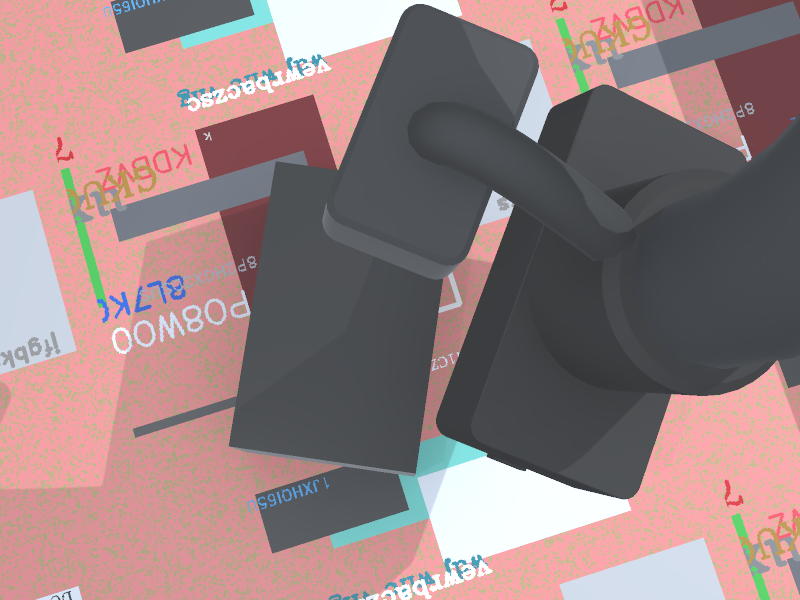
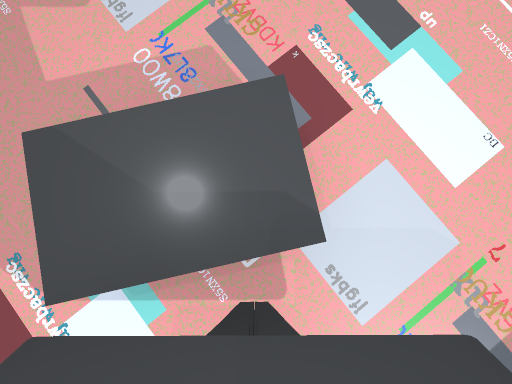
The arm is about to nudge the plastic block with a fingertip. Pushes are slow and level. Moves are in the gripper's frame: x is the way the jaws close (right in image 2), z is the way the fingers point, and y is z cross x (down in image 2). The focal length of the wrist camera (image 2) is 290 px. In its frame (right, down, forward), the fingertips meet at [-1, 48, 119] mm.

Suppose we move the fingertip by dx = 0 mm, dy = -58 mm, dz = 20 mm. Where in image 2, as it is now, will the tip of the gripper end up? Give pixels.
[252, 161]

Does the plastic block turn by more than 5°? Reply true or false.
true
